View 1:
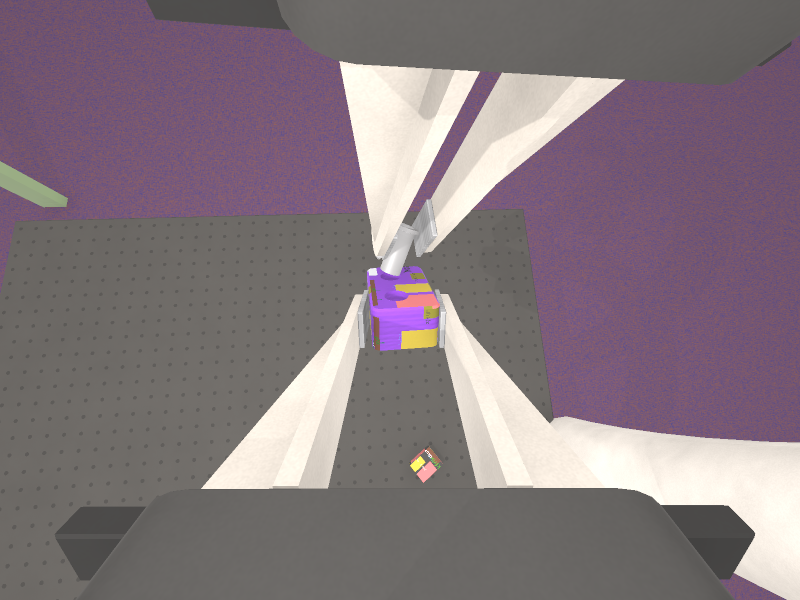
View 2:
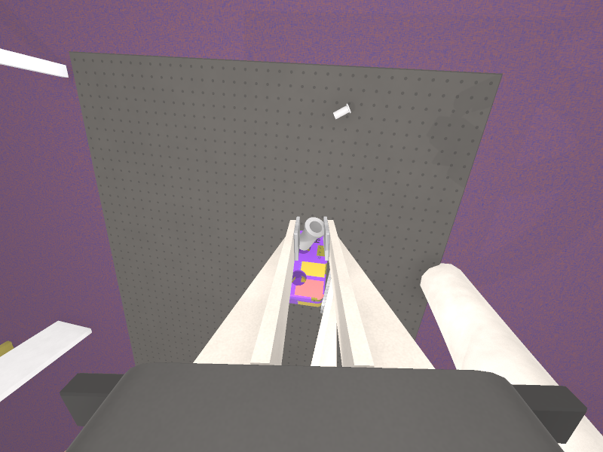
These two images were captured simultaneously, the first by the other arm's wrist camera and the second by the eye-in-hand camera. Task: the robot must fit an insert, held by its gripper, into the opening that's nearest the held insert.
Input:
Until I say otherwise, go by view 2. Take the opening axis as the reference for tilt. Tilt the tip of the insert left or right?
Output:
Right

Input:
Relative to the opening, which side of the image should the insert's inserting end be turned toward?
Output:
Right

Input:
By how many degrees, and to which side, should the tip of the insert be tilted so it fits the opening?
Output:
20.7° to the right

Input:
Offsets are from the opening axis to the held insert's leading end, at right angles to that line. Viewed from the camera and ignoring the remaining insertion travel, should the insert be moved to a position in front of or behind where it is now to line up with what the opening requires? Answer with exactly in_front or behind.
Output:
in_front

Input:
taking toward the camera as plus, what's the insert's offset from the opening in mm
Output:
-2 mm
